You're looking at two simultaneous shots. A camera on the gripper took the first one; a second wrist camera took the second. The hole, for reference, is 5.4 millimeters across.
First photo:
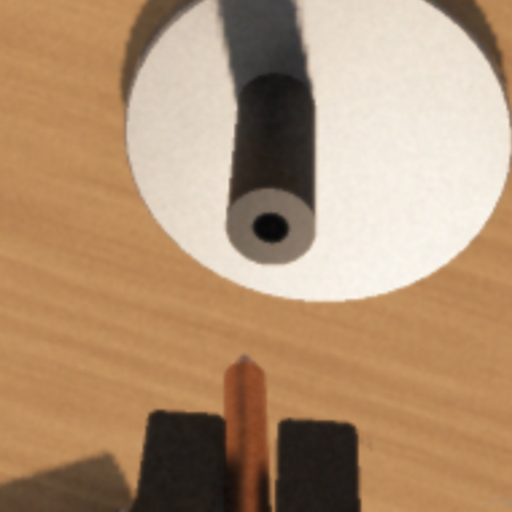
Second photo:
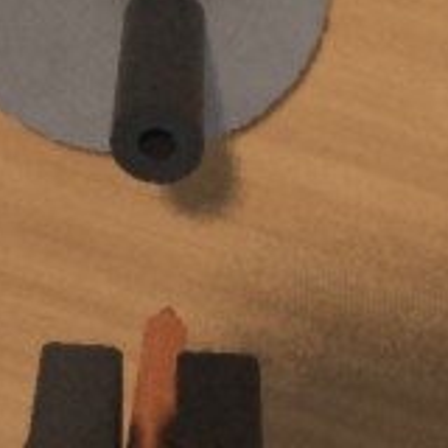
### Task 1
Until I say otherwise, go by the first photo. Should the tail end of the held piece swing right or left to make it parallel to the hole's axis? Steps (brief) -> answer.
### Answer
Tip at x=244, y=358
20 mm back along its center line: x=247, y=502
If it were straight, that would be at x=234, y=502
The difference has a component of 13.2 px right
At about 9.26 px/mm, that's 13.2 / 9.26 = 1.4 mm
Its tail end leans asin(1.4 / 20) = 4° that way, so its tip points left
Answer: left
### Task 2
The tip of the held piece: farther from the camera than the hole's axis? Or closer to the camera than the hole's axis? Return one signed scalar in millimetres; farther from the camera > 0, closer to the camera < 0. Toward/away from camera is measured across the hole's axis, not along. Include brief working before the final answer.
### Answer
The first photo: tip at x=244, y=358, hole at x=270, y=227
The second photo: tip at x=168, y=310, hole at x=156, y=144
Let g be the gap along the axis, d the offset away from the first photo's camera, and s the offset to the right in the first photo
s ≈ -2.6 mm
In the first photo it looks 15.1 mm out along the axis: 0.63 g + 0.78 d + 0.01 s = 15.1
In the second photo it looks 18.2 mm out along the axis: 0.63 g - 0.78 d = 18.2
Solving: g = 26.4 mm, d = -2.0 mm
Answer: -2.0
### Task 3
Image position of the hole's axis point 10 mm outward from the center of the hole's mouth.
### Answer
x=268, y=277
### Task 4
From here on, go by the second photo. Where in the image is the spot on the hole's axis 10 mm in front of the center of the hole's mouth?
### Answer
x=153, y=195
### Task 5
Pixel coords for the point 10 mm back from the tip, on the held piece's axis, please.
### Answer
x=159, y=380
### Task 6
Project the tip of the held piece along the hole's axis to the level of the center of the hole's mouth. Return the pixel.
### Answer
x=174, y=158
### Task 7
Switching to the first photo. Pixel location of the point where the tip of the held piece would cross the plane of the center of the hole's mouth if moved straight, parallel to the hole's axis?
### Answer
x=253, y=214
